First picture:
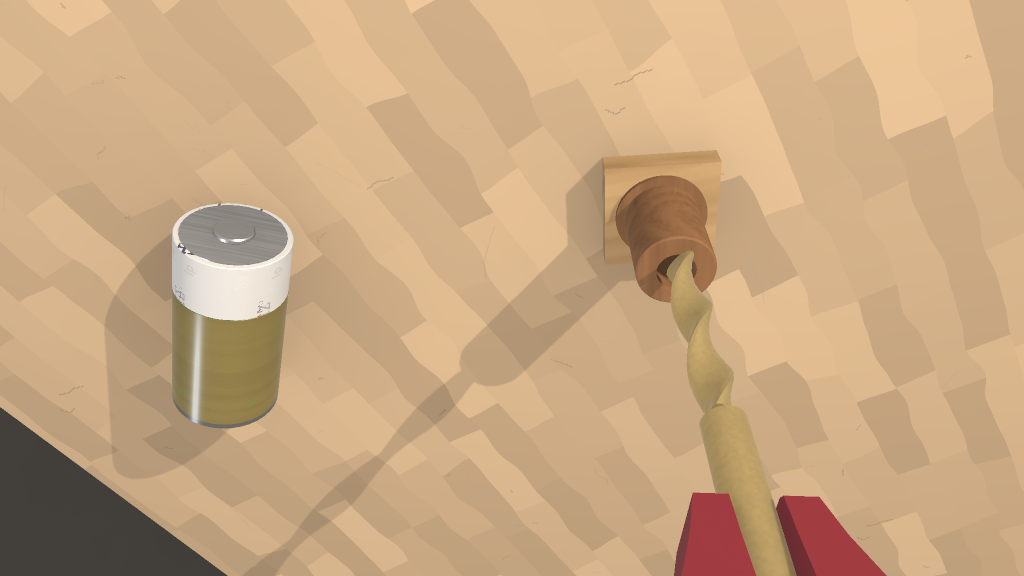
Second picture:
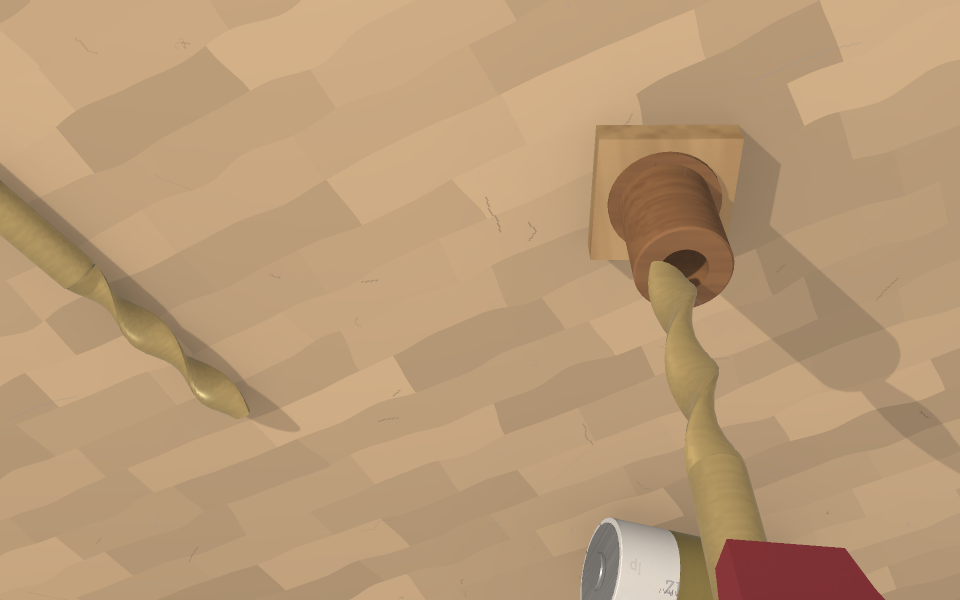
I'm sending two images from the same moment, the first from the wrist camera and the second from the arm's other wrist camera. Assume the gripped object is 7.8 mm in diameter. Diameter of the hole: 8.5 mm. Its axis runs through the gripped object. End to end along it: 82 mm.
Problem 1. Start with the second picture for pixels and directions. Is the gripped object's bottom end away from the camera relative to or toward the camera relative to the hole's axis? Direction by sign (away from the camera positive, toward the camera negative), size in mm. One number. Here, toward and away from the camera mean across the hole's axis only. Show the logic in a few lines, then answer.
The second picture: leading end at [668, 274], hole at [683, 270]
The first picture: leading end at [680, 264], hole at [676, 271]
Let g be the gap along the axis, d the offset away from the second picture's camera, and s the offset to the right in the second picture
s ≈ -2.6 mm
In the second picture it looks -0.1 mm out along the axis: 0.59 g + 0.81 d + 0.01 s = -0.1
In the first picture it looks 1.1 mm across the axis (right is positive): -1.0 d + 0.06 s = 1.1
Solving: g = 1.6 mm, d = -1.3 mm
Final answer: -1.3
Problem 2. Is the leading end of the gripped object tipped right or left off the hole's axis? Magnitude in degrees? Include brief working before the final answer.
Leading end at [668, 274]
50 mm back along its center line: [723, 499]
If it were straight, that would be at [727, 496]
The difference has a component of 4.5 px left
At about 7.94 px/mm, that's 4.5 / 7.94 = 0.6 mm
Its back end leans asin(0.6 / 50) = 1° that way, so its leading end points right
Final answer: right, 1°
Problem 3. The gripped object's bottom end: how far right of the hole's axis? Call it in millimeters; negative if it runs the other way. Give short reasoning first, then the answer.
Leading end at [668, 274], hole at [683, 270]
Gap along the axis ≈ 1.6 mm
Pushed straight in, it lands at [667, 268]
Its miss has a component of 15.8 px left
Scale that way ≈ 6.05 px/mm
Offset = 15.8 / 6.05 = 2.6 mm
Final answer: -2.6
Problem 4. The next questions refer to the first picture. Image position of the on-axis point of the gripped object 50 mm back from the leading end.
[729, 442]
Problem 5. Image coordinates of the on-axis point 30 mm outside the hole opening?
[702, 366]
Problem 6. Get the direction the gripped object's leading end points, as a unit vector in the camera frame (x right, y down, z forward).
[0.01, -0.58, 0.81]
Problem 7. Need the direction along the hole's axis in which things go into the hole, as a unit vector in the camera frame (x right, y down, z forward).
[0.00, -0.59, 0.81]
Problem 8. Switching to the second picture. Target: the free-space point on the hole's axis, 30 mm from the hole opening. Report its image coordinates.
[717, 387]
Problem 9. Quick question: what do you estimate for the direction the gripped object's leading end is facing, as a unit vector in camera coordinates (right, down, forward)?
[0.01, -0.60, 0.80]
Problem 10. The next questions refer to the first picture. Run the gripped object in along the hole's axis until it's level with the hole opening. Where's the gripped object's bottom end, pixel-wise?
[679, 259]
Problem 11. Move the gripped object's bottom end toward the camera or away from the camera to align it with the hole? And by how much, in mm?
away, 2.7 mm
